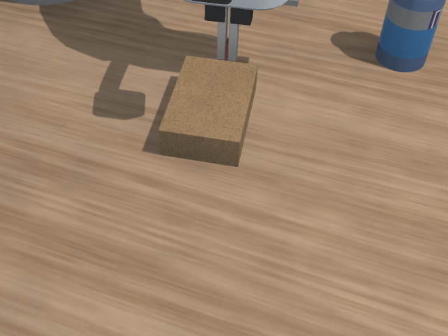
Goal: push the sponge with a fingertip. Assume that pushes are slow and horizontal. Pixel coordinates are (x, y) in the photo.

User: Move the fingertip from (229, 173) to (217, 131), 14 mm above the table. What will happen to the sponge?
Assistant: It slides along with almost no turn.
